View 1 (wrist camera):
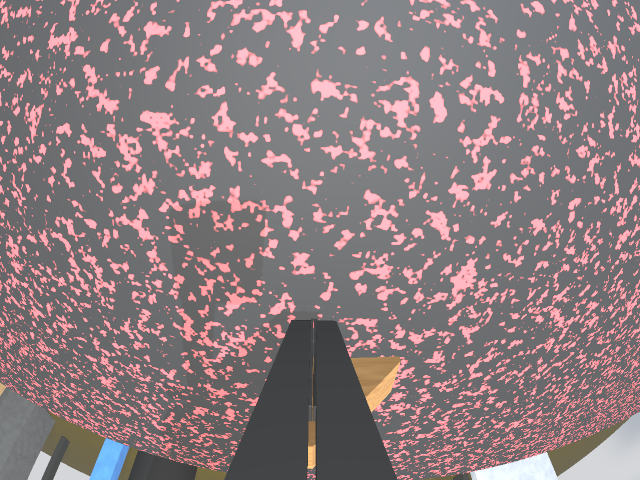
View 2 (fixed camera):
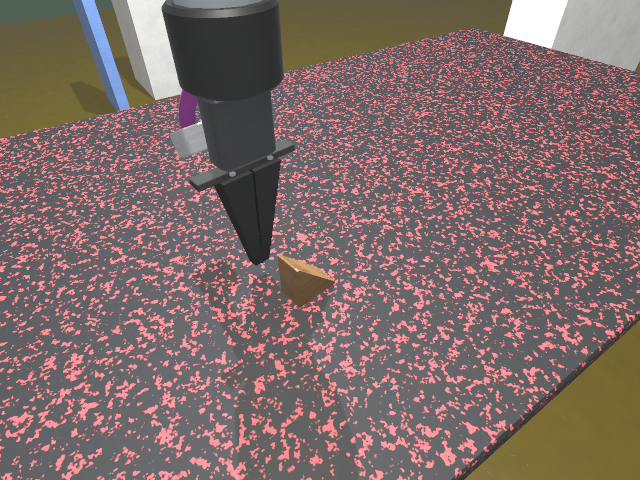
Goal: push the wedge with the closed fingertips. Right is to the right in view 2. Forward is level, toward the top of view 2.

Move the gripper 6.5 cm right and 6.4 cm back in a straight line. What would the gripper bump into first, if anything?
The wedge
